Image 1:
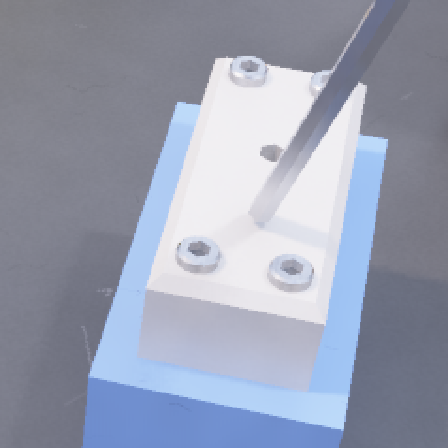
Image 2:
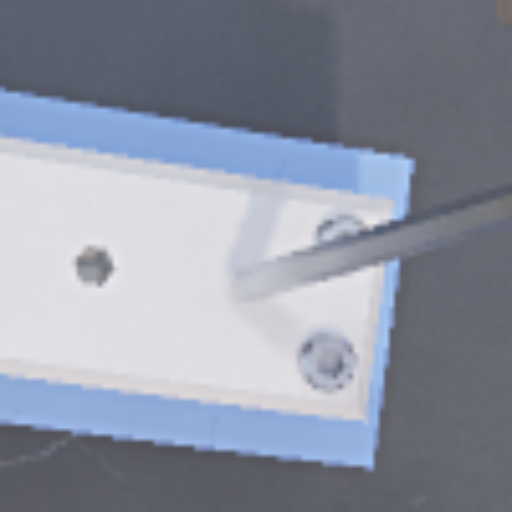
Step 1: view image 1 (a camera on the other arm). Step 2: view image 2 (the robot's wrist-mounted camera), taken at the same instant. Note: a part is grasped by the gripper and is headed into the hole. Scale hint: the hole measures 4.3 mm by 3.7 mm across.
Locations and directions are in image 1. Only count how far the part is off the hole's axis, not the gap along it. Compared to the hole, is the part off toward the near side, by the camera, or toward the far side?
Toward the near side, 15.0 mm.
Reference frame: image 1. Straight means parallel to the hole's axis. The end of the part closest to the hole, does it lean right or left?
It leans left.
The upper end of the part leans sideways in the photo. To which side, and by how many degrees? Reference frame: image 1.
Right, 12.3°
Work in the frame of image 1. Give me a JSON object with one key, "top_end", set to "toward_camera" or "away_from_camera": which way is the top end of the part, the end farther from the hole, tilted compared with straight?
{"top_end": "toward_camera"}
